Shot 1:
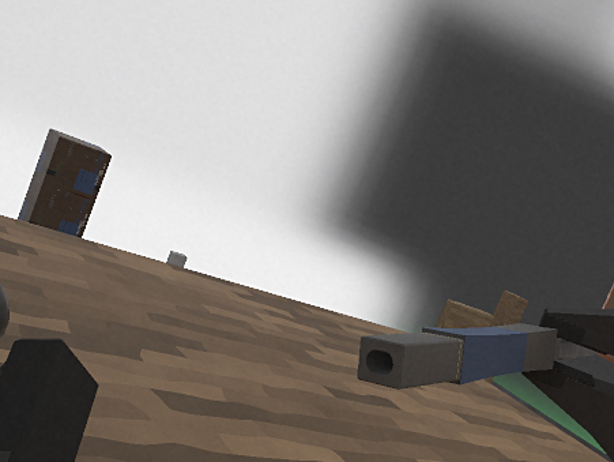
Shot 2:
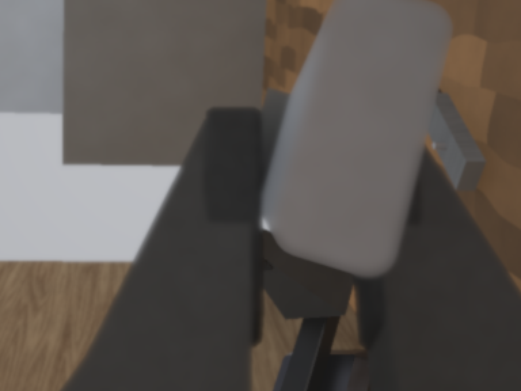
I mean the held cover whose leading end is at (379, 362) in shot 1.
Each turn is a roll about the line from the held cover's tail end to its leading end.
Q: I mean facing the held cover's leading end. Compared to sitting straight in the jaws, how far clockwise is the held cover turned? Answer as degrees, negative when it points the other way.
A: -16

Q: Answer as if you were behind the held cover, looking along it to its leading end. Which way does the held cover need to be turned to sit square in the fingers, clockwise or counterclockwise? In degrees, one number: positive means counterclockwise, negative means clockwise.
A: 16

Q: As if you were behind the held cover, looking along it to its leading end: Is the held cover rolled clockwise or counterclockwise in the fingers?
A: clockwise

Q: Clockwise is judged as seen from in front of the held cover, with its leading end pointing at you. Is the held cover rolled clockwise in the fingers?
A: no
